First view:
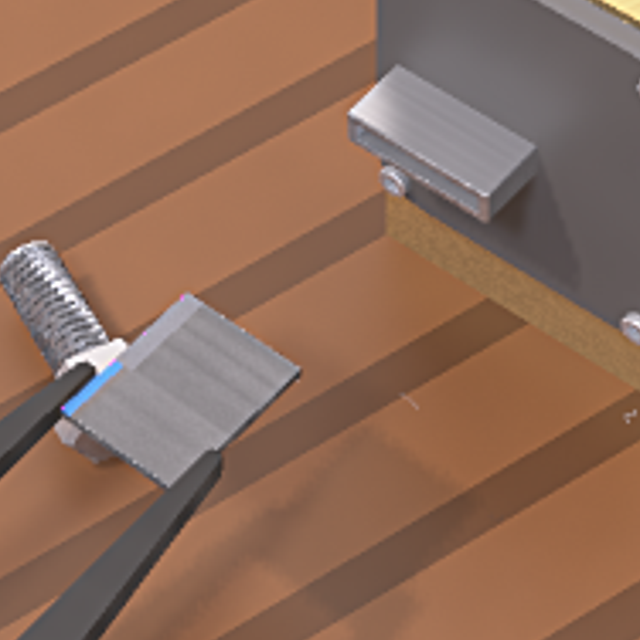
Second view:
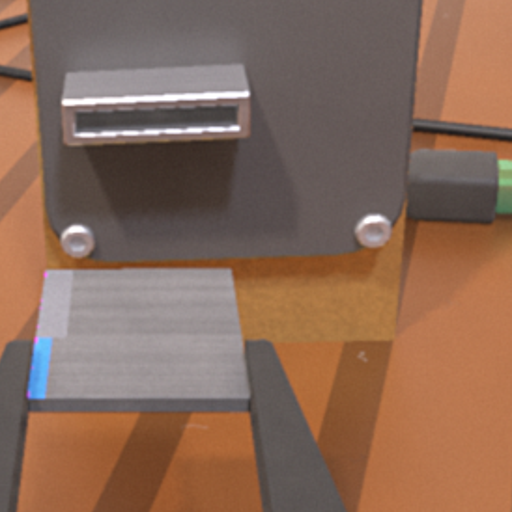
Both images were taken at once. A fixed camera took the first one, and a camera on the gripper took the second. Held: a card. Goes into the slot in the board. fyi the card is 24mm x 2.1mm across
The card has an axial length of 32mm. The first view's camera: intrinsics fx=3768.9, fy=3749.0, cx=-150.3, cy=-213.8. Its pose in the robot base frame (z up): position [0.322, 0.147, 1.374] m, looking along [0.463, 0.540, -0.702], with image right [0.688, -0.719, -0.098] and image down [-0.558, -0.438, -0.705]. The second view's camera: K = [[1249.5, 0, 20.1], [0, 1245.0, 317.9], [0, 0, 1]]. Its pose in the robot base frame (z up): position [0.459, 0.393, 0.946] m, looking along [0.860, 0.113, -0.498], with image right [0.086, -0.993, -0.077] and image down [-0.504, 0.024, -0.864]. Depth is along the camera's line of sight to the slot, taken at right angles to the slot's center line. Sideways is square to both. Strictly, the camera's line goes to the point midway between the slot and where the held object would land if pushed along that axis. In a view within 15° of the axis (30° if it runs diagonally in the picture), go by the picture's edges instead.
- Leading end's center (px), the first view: [244, 333]
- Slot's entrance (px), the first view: [415, 168]
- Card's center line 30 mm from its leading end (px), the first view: [125, 445]
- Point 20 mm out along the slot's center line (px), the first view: [341, 241]
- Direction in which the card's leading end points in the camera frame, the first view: [0.69, -0.53, 0.50]
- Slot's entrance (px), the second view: [155, 120]
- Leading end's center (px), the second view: [137, 275]
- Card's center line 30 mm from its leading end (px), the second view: [138, 395]
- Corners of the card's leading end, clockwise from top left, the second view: [45, 269], [230, 267], [230, 282], [46, 283]
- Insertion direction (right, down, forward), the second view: [0.08, -0.50, 0.86]
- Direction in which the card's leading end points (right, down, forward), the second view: [0.08, -0.47, 0.88]
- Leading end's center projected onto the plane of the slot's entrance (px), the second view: [137, 151]
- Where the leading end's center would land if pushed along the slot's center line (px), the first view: [400, 178]
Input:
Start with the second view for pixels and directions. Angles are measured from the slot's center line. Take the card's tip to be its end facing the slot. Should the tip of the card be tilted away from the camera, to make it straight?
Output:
No
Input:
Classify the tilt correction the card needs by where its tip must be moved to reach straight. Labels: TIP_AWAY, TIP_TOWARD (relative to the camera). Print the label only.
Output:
TIP_TOWARD
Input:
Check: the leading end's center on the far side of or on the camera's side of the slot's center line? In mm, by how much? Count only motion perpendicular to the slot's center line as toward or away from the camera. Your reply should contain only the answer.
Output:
Far side, 5.2 mm
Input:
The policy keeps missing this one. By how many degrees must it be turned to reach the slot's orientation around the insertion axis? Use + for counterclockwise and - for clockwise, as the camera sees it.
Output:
2°
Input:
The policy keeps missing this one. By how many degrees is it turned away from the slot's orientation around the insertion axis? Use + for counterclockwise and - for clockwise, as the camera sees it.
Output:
-2°
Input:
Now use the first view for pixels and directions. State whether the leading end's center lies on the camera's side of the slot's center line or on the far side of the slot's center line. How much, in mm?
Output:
Far side, 6.0 mm
